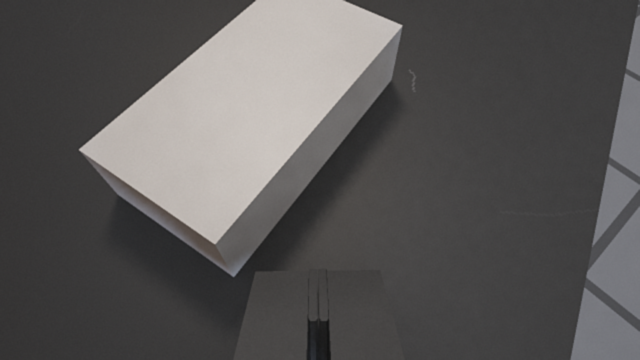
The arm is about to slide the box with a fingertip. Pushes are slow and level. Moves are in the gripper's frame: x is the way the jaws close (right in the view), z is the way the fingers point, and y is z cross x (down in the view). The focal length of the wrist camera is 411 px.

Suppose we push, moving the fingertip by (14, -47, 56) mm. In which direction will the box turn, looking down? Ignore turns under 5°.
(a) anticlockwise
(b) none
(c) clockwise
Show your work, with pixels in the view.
The push goes from (318, 296) to (357, 82).
In the view, it goes mostly up.
The center of mass is at (262, 108). Projected to the push's height, it's at (264, 116).
The push's line passes right of the center of mass.
Pushing up, right of the center of mass, turns it counterclockwise.
Answer: a
